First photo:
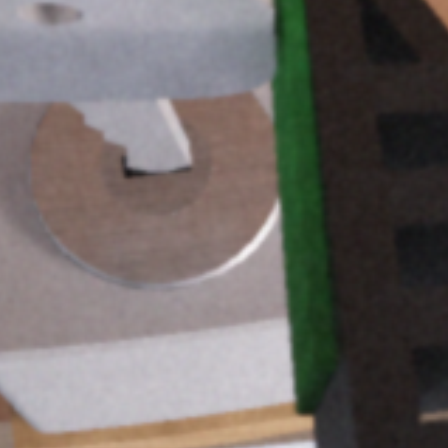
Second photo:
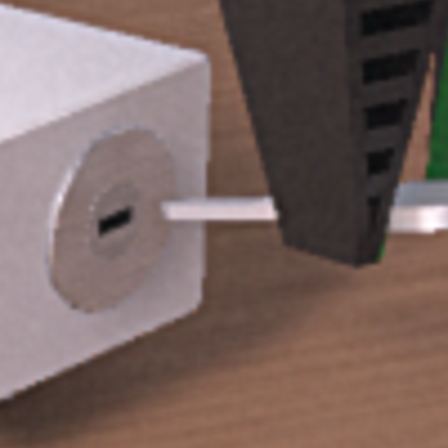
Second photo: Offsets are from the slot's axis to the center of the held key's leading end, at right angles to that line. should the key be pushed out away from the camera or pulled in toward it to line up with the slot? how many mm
pushed out away from the camera, 2.1 mm

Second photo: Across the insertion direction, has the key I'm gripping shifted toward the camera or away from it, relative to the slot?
It has shifted toward the camera.

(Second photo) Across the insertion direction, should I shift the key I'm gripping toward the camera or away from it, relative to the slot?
I should shift it away from the camera.

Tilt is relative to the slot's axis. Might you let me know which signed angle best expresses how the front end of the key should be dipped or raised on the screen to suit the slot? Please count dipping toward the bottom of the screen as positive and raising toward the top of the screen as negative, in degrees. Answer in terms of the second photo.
-14°

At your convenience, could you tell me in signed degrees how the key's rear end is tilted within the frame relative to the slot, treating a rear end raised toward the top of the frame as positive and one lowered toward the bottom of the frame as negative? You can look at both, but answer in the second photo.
+14°

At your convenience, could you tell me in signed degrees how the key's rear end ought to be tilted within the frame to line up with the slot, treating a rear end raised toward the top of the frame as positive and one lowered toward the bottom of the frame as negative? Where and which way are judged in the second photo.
-14°

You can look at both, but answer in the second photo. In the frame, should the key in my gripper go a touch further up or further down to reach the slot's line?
down

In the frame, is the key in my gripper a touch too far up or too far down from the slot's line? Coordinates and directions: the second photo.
up

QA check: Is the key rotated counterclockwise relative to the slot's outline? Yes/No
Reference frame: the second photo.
No

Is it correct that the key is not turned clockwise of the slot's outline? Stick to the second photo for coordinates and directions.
No

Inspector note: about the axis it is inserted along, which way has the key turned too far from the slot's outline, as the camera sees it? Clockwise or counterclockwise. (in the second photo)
clockwise
